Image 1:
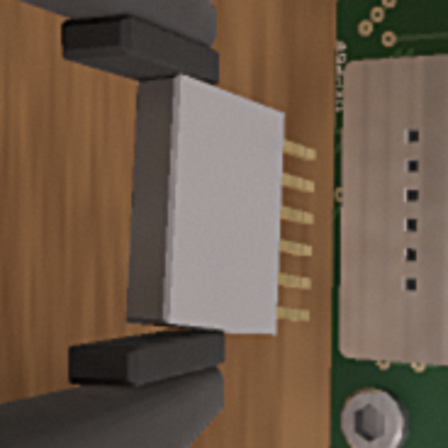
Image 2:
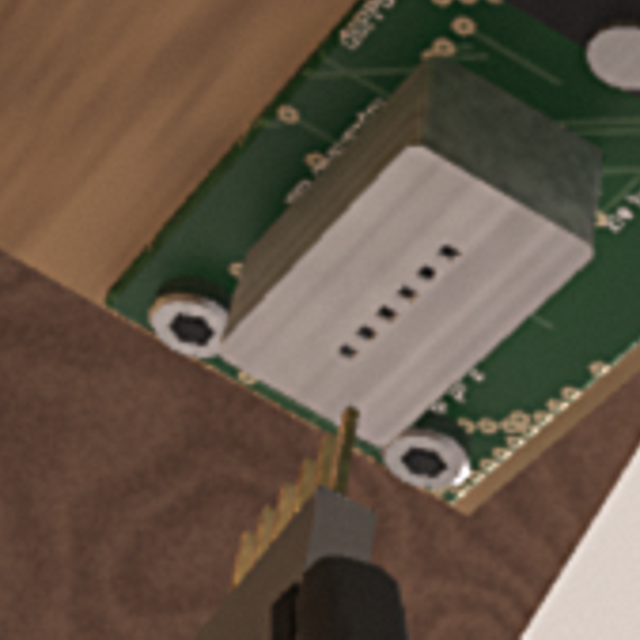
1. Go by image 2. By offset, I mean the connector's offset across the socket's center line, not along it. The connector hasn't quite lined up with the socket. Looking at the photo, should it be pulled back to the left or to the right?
It should be pulled back to the right.

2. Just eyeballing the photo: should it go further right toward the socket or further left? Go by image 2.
It should go further right.

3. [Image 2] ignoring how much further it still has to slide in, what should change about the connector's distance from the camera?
make it closer

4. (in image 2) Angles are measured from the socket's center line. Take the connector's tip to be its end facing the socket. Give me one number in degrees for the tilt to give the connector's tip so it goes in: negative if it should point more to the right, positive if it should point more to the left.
-2.4°

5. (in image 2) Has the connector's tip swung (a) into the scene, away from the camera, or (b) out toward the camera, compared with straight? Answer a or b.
a

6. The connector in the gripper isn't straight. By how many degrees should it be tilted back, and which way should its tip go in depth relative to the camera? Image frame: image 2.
6.3°, tip toward the camera

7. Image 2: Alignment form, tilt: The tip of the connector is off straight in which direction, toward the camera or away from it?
The tip is off straight by 6.3° away from the camera.

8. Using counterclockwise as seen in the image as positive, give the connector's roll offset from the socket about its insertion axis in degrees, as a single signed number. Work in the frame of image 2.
2.4
